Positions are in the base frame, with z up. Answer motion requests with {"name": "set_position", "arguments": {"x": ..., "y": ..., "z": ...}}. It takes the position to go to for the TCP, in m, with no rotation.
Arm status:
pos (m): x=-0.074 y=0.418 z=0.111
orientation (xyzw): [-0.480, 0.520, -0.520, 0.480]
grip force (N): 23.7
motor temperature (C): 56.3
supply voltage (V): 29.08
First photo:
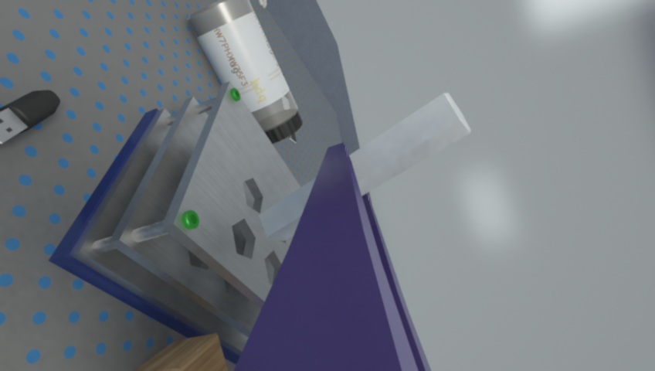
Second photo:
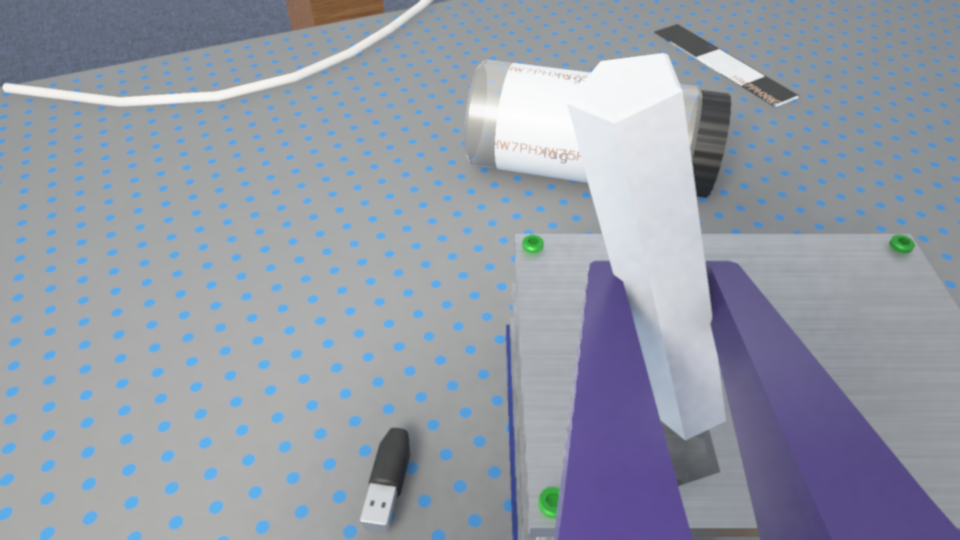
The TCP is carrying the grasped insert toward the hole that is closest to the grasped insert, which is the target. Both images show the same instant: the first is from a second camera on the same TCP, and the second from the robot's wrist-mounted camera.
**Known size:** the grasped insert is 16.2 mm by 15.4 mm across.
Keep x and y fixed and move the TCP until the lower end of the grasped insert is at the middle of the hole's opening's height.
{"name": "set_position", "arguments": {"x": -0.074, "y": 0.418, "z": 0.097}}
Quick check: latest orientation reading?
[-0.480, 0.520, -0.520, 0.480]
